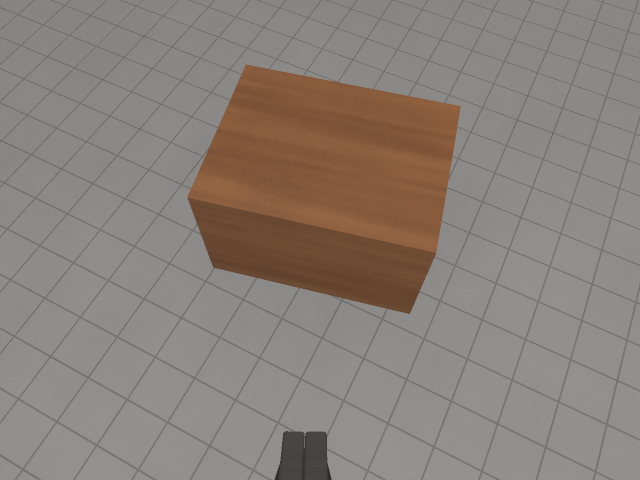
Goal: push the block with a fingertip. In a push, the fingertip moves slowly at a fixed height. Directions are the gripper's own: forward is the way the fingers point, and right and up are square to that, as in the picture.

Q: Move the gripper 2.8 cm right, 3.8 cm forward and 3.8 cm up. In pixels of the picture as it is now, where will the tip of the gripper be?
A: (398, 263)

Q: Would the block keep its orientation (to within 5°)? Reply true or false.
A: false

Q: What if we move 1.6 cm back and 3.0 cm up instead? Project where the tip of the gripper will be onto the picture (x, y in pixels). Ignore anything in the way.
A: (303, 376)
